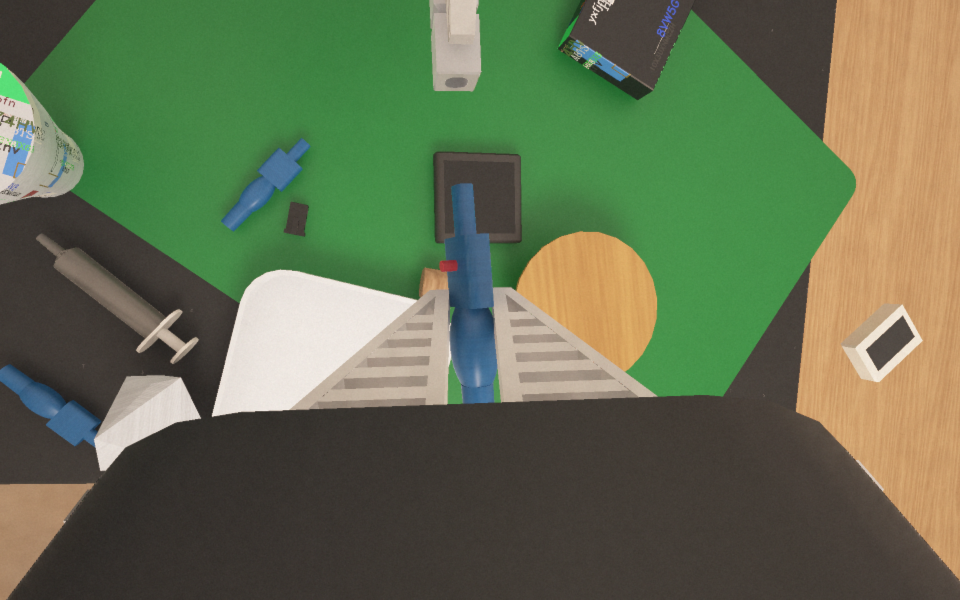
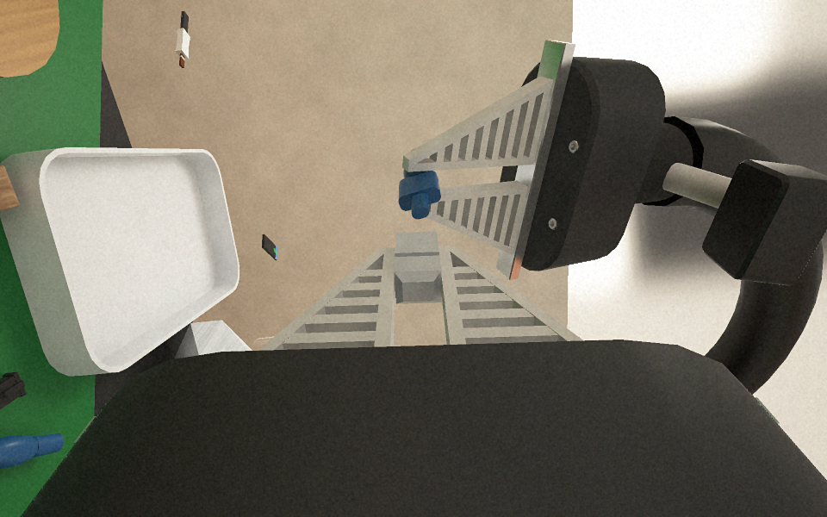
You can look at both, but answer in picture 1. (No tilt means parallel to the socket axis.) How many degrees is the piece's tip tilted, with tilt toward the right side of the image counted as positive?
-2°
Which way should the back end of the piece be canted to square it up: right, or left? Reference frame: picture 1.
It should be canted left.
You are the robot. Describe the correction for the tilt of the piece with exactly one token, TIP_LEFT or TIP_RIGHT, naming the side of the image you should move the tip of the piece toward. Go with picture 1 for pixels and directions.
TIP_RIGHT
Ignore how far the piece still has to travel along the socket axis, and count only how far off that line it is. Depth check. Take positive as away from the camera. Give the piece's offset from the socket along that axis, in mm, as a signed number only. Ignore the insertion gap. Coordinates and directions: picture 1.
-1.6
